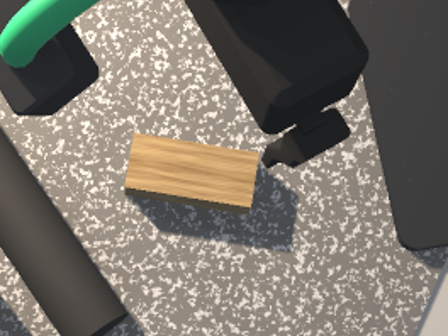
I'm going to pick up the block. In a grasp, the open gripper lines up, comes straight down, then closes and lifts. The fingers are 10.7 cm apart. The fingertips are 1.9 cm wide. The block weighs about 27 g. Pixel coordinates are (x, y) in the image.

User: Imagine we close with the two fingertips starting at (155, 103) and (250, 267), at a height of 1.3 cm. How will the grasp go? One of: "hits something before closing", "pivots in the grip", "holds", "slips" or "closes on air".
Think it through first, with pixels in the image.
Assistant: Way in: clear.
The fingers overlap it by 0.7 cm from their tips.
Width at the pads: 4.9 cm
Once gripped, the pads press on it about 5° from head-on.
Weight: about 27 g
Center of mass: (191, 174), 0.3 cm horizontally from the middle of where it's gripped
The pads can hold that.
Answer: holds
